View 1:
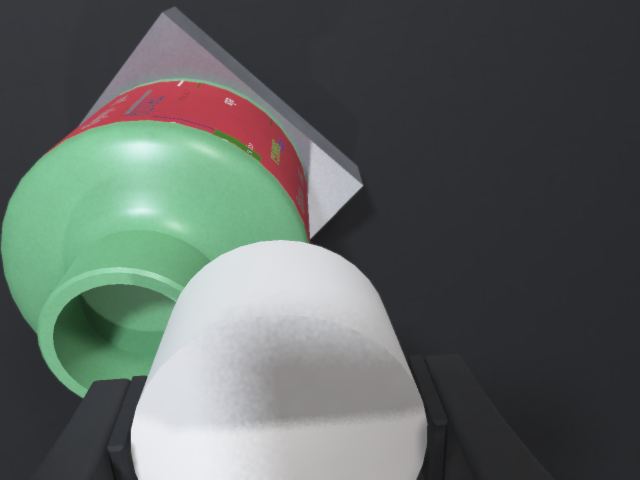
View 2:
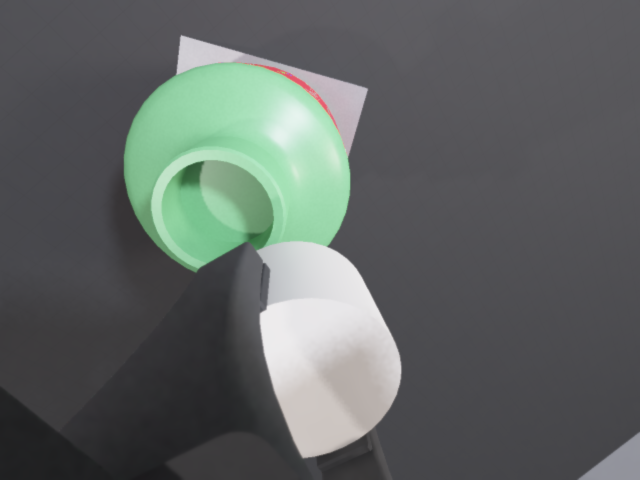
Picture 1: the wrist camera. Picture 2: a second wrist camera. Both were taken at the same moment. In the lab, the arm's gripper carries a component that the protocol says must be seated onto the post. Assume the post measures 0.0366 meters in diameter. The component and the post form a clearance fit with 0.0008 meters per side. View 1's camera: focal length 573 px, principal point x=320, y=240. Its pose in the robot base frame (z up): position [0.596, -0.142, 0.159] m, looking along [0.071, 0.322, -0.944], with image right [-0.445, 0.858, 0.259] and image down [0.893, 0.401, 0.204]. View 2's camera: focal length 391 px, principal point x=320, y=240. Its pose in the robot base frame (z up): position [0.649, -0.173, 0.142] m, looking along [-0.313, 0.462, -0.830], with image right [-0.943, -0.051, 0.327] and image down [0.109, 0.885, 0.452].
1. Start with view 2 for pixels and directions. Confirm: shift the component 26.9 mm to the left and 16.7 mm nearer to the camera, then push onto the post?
Not yet. Tilt the component's back end 6° to the left and 4° further from the camera, pivoting on its leading end. Then make that move, and push it straight on.
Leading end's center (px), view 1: x=280, y=343
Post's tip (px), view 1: x=129, y=347
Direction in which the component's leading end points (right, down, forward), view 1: [-0.07, -0.33, 0.94]
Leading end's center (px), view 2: x=293, y=310
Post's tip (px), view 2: x=218, y=215
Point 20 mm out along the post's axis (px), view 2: x=197, y=246
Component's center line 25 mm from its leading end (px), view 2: x=302, y=373
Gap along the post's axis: 8.7 mm
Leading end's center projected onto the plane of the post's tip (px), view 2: x=295, y=293
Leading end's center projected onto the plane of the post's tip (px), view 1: x=281, y=316
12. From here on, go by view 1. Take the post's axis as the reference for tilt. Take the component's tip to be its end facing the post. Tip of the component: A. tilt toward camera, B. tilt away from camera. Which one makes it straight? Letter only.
A
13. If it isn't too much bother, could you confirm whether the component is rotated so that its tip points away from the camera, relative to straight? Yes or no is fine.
Yes
